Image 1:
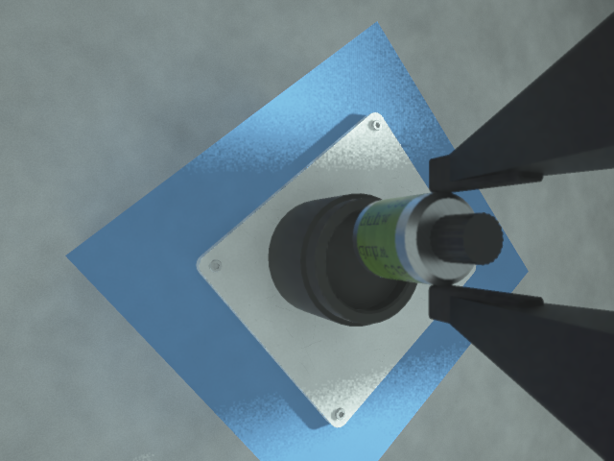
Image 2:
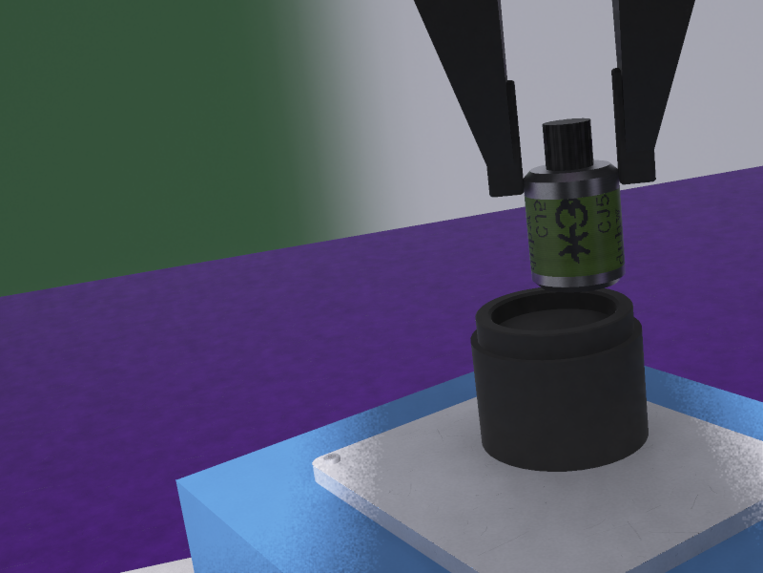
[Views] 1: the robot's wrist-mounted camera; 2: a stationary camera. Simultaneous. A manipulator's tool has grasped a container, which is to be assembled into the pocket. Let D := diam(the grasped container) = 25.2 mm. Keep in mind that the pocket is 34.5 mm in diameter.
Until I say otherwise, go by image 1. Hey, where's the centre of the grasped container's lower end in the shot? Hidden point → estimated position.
[383, 238]
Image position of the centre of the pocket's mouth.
[371, 260]
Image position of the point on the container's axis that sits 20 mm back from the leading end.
[421, 238]
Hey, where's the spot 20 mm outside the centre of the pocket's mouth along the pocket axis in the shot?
[408, 263]
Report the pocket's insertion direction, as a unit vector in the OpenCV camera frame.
[-0.42, 0.01, 0.91]
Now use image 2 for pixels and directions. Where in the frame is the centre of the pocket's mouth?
[552, 308]
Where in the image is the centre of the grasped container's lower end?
[578, 282]
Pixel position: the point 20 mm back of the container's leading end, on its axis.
[573, 210]
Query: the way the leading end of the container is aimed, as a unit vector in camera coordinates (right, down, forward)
[0.12, 0.96, 0.23]
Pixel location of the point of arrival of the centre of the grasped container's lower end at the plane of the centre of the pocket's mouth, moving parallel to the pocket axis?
[580, 306]
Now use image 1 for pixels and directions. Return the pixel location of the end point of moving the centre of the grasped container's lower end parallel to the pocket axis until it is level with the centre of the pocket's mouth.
[371, 238]
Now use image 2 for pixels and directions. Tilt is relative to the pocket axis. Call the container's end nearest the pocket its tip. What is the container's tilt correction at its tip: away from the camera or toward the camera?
The tip needs 2° away from the camera.
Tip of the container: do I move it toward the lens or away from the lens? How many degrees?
Away from the lens, 2°
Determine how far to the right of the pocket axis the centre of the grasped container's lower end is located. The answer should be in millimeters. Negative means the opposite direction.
8
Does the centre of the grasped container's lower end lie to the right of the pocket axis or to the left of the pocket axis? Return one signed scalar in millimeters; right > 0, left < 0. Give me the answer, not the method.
8
